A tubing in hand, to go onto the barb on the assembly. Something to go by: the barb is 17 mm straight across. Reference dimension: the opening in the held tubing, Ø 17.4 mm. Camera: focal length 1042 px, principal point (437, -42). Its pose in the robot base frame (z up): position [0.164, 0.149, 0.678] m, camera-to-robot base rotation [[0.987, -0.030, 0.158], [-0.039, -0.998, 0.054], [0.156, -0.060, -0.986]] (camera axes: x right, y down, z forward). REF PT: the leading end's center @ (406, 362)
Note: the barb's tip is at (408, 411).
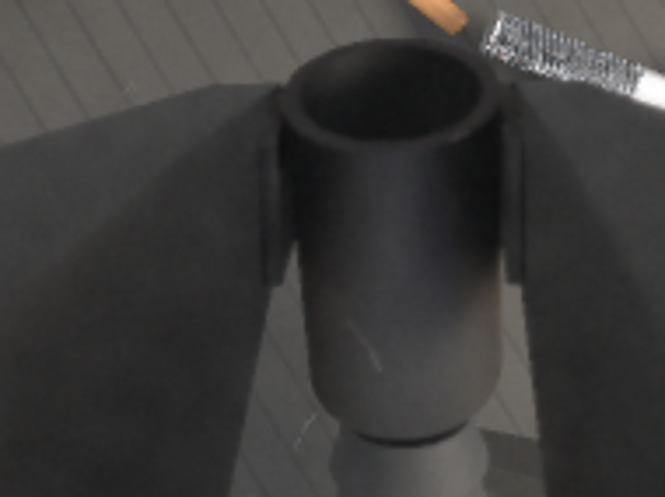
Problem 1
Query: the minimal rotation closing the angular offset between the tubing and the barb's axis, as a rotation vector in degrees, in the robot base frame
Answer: [-17, 1, -4]

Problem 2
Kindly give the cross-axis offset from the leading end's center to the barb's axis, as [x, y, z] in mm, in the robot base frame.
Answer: [-0.3, -0.6, 3.1]

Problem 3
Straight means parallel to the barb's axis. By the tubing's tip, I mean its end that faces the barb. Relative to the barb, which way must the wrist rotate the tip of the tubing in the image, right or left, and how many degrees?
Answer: Left, 2 degrees

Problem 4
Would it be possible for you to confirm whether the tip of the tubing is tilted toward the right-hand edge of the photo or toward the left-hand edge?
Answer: It is tilted toward the right-hand edge.

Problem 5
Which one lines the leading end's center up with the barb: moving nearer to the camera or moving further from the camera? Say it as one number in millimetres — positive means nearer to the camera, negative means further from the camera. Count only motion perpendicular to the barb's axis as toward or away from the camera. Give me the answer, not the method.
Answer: 3.2

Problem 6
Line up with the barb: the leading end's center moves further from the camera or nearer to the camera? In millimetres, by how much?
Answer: 3.2 mm nearer

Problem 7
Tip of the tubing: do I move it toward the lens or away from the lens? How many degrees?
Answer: Toward the lens, 17°

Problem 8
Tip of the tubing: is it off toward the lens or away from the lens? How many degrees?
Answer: Away from the lens, 17°

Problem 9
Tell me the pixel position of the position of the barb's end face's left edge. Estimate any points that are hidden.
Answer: (345, 413)

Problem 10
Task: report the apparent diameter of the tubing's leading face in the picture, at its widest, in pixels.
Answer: 191

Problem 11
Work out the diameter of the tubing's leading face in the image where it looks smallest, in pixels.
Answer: 146

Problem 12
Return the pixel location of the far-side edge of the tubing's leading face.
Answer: (404, 295)

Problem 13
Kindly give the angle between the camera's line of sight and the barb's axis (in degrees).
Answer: 59

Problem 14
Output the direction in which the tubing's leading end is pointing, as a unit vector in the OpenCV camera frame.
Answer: [0.03, 0.91, 0.41]

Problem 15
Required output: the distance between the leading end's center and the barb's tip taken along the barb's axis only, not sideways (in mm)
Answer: 3.8

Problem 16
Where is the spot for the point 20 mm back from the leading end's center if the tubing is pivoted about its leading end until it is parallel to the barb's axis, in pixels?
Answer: (403, 183)

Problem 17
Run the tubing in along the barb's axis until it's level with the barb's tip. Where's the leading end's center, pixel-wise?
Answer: (406, 395)
